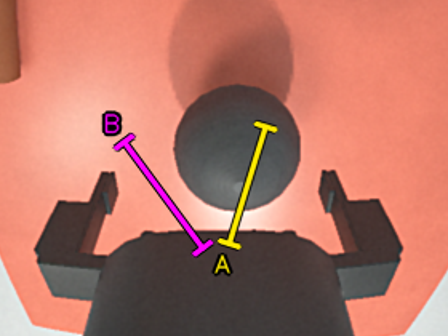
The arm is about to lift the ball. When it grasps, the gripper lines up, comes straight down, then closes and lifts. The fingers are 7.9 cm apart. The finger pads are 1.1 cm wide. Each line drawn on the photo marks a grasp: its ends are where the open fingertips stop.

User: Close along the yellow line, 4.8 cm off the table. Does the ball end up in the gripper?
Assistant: No
